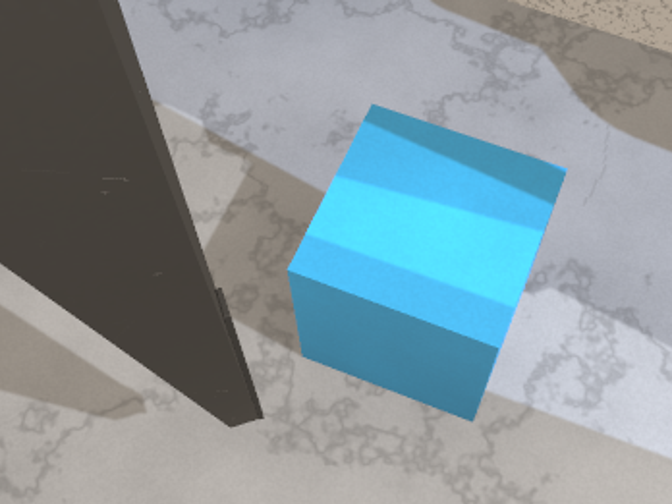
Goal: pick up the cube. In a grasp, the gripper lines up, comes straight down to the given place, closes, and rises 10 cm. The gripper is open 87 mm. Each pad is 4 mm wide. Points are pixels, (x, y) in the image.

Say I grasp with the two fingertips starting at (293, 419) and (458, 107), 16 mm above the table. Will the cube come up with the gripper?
Yes.
